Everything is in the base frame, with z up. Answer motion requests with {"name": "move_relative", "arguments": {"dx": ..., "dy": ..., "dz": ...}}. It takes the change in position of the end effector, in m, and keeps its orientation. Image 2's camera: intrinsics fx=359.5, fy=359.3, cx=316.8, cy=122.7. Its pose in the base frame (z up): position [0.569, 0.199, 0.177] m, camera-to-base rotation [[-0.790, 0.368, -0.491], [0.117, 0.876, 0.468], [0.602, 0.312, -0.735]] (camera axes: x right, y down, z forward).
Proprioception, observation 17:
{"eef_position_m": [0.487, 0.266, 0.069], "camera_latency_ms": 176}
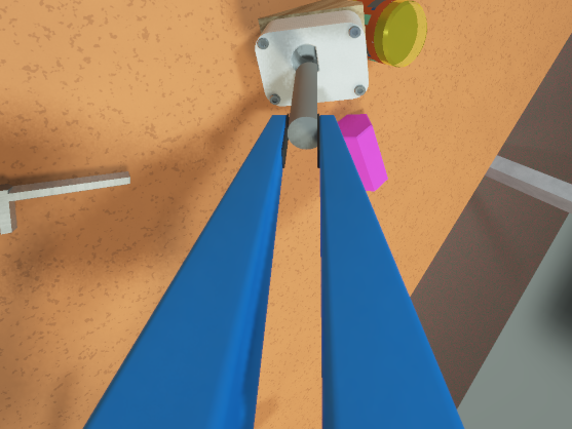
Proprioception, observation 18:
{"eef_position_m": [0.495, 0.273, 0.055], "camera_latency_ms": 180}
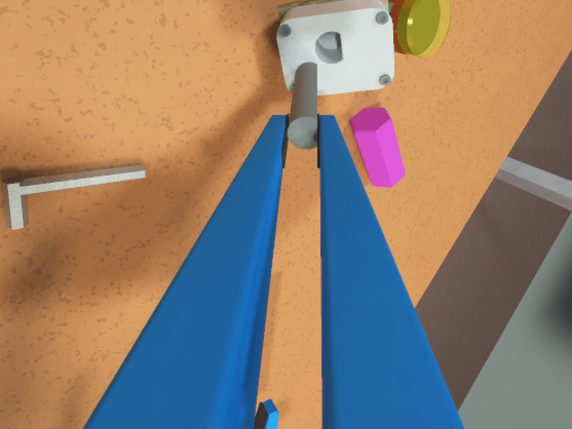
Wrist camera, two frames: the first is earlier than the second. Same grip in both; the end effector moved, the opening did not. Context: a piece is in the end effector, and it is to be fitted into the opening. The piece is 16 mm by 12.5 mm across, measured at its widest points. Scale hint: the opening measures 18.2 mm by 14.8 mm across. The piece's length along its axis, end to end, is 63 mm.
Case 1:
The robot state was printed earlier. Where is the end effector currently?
[0.495, 0.273, 0.055]
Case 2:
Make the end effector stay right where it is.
{"name": "move_relative", "arguments": {"dx": 0.000, "dy": 0.000, "dz": 0.000}}
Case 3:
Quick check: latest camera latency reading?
180 ms
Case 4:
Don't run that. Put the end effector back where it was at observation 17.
{"name": "move_relative", "arguments": {"dx": -0.008, "dy": -0.007, "dz": 0.014}}
